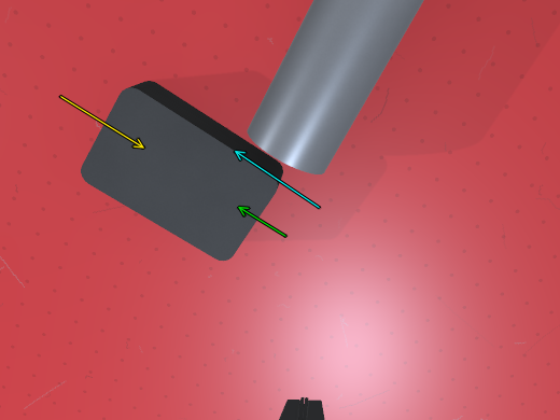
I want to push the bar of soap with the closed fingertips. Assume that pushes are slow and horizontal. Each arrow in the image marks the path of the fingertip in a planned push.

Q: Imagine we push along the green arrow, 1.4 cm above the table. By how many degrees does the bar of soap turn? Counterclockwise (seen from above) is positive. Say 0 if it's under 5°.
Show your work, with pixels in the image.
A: The push goes from (285, 236) to (239, 207).
In the image, it goes mostly left.
The center of mass is at (186, 172).
The push's line passes through the center of mass.
Pushing left, through the center of mass, slides it with almost no turn.
Answer: 0
